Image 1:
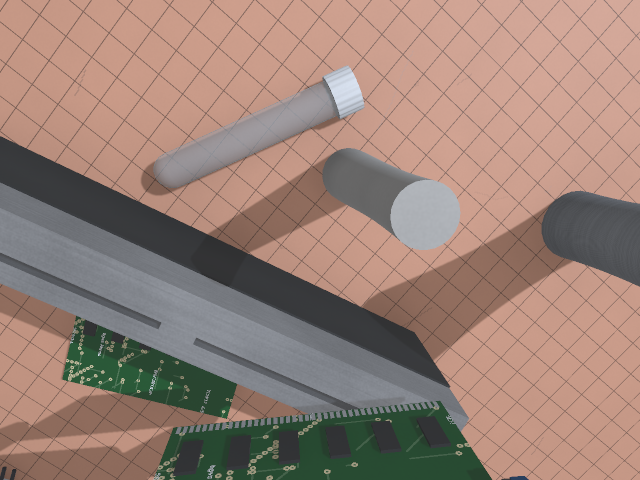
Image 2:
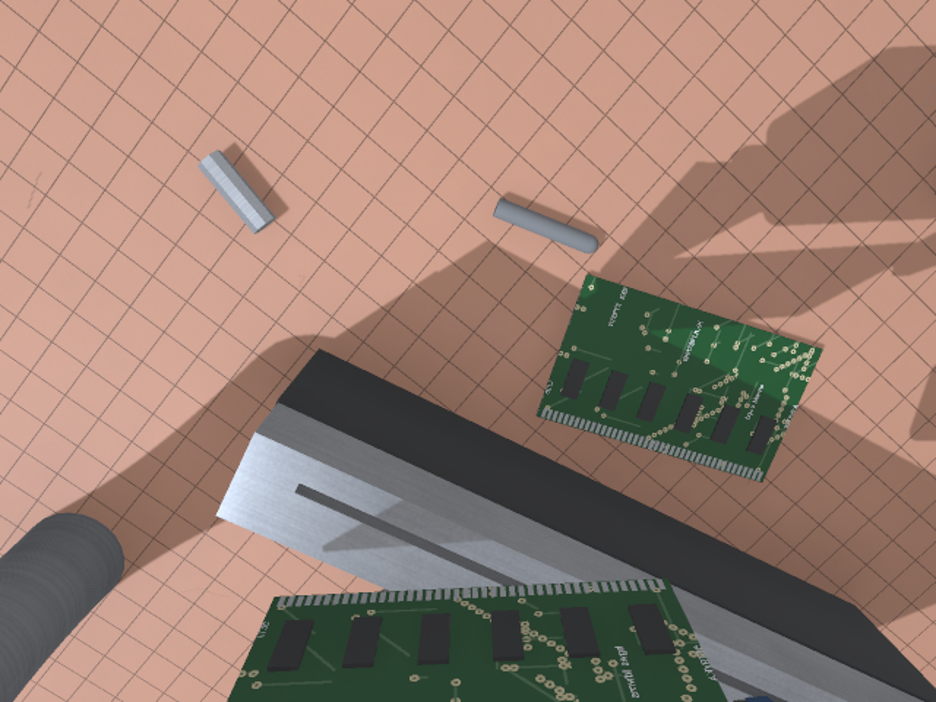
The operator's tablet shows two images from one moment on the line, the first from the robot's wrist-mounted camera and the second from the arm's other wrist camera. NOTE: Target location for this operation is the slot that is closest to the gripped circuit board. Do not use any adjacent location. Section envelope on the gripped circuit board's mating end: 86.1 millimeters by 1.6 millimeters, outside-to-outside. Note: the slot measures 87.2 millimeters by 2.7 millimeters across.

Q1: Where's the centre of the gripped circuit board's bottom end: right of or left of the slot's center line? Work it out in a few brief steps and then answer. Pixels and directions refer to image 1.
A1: Leading end at [309, 415], slot at [310, 391]
Gap along the axis ≈ 13.0 mm
Pushed straight in, it lands at [308, 394]
Its miss has a component of 2.3 px left
Scale that way ≈ 2.86 px/mm
Offset = 2.3 / 2.86 = 0.8 mm
So: Left
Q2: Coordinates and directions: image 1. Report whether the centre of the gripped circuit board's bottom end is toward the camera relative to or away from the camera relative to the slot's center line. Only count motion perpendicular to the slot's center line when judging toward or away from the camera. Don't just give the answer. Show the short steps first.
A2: Image 1: leading end at [309, 415], slot at [310, 391]
Image 2: leading end at [470, 590], slot at [465, 563]
Let g be the gap along the axis, d the offset away from image 1's camera, and s the offset to the right in image 1
s ≈ -0.8 mm
In image 1 it looks 7.5 mm out along the axis: 0.5 g + 0.87 d = 7.5
In image 2 it looks 5.7 mm out along the axis: 0.52 g - 0.85 d + 0.02 s = 5.7
Solving: g = 12.9 mm, d = 1.2 mm
So: Away
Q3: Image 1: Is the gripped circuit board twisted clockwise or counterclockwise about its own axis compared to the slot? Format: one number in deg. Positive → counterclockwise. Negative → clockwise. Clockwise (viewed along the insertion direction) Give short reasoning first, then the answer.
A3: Across its leading end, its midline runs from [180, 428] to [433, 403]
Matched to the slot, that would run from [191, 366] to [418, 460]
So it's rolled about 30° counterclockwise
So: 30
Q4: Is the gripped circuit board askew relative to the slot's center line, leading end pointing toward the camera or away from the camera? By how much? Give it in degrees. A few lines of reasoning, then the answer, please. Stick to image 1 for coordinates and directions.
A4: Leading end at [309, 415]
20 mm back along its center line: [314, 455]
If it were straight, that would be at [312, 456]
The difference has a component of 1.4 px toward the camera
At about 3.12 px/mm, that's 1.4 / 3.12 = 0.4 mm
Its rear end leans asin(0.4 / 20) = 1° that way, so its leading end points away from the camera
So: Away, 1°
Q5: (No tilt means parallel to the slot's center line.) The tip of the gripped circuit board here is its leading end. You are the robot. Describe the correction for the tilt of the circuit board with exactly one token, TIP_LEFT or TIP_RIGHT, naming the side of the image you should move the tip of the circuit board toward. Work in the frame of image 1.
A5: TIP_RIGHT
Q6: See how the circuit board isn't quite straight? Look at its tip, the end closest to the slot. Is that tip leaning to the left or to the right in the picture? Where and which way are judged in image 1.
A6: Left
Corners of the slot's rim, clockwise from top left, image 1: [199, 338], [416, 433], [412, 439], [195, 345]
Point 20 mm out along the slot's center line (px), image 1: [313, 425]
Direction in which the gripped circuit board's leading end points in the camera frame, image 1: [-0.09, -0.19, 0.98]
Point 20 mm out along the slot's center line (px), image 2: [467, 614]
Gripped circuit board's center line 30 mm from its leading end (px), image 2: [471, 692]
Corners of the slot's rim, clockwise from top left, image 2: [303, 484], [621, 627], [615, 635], [298, 494]
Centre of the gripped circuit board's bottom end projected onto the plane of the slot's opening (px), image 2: [468, 558]
